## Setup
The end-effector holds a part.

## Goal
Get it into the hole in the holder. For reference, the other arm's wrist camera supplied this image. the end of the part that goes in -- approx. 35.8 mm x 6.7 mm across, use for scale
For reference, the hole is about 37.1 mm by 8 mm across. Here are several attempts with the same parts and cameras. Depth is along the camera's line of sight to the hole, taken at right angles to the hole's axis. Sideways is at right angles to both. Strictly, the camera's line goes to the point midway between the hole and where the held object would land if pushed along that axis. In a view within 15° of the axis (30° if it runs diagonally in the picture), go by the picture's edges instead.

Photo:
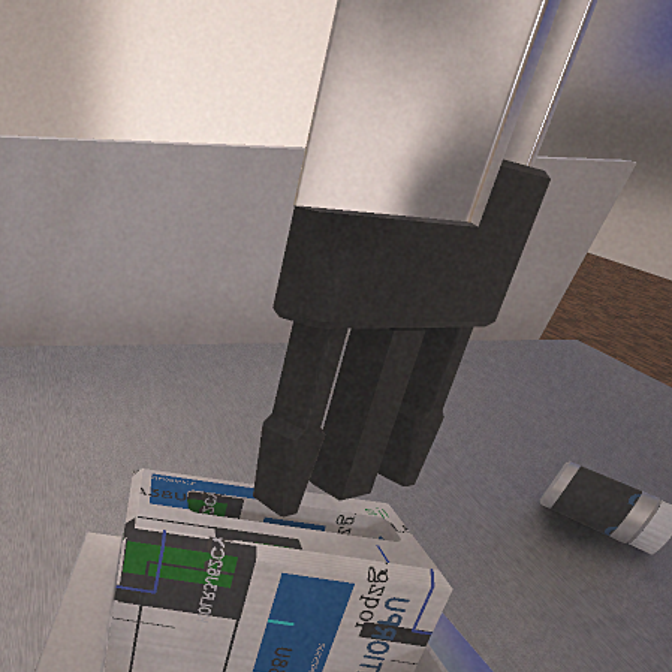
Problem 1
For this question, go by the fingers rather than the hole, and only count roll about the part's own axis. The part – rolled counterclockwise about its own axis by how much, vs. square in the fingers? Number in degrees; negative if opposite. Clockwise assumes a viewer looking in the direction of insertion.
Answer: -24
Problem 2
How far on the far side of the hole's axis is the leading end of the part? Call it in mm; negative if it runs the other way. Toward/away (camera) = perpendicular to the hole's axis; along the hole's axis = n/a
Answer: -2
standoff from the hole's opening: 8 mm

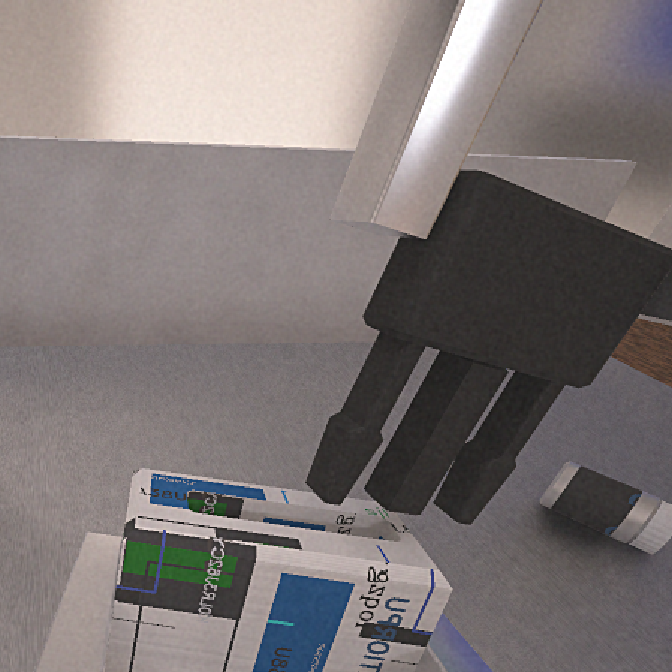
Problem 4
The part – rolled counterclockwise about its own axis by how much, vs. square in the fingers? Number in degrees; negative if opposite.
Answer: 13
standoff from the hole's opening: 4 mm
